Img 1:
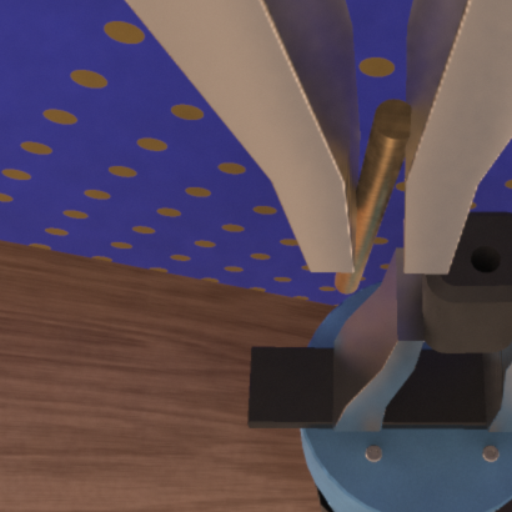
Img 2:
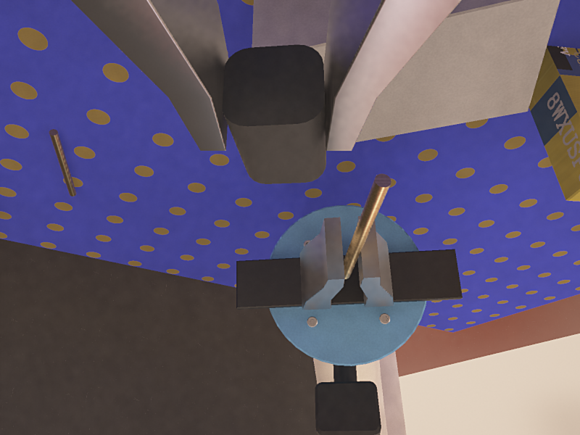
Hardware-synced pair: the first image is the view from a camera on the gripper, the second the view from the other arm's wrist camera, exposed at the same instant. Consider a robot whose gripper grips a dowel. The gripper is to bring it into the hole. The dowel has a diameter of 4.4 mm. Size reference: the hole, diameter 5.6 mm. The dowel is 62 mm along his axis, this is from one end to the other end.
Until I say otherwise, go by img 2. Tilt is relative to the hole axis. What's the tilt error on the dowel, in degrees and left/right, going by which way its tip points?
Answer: 8° right

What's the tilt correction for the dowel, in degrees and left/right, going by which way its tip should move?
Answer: 8° left

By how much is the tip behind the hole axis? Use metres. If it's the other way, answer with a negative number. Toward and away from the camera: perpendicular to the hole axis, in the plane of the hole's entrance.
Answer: -0.0046

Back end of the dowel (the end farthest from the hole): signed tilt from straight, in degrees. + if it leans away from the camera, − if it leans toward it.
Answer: -10°
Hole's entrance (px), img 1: (485, 259)
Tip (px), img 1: (346, 282)
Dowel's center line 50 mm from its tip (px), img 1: (381, 166)
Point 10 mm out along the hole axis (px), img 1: (492, 232)
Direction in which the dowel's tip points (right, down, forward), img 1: [-0.16, 0.16, 0.97]
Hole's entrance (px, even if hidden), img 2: (284, 160)
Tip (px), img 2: (383, 180)
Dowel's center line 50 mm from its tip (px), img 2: (349, 261)
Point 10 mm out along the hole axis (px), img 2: (287, 176)
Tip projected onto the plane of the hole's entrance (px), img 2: (384, 175)
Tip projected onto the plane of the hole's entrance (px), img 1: (347, 288)

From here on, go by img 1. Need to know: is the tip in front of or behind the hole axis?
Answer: In front

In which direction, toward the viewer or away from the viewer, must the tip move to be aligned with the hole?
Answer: Away
